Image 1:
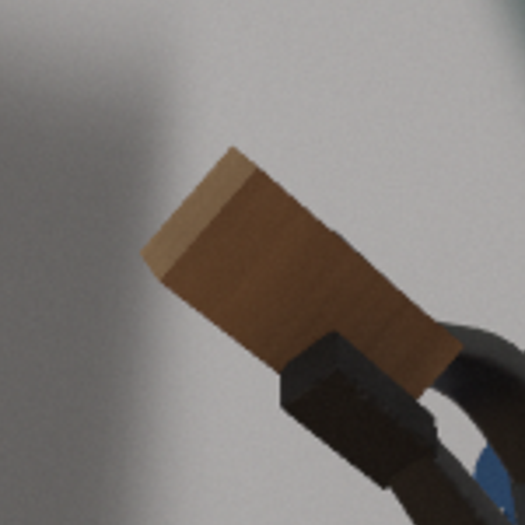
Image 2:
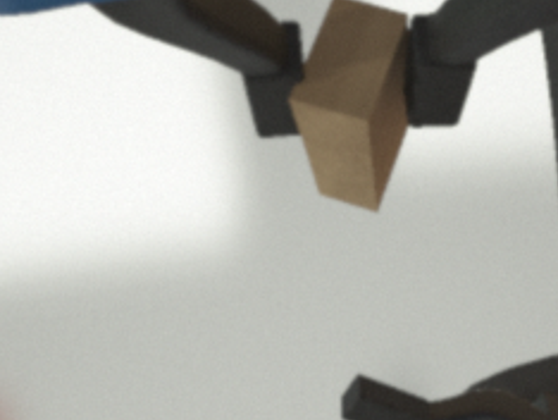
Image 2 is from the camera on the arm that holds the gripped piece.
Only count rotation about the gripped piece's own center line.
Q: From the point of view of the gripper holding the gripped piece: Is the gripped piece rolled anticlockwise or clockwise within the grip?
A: Clockwise
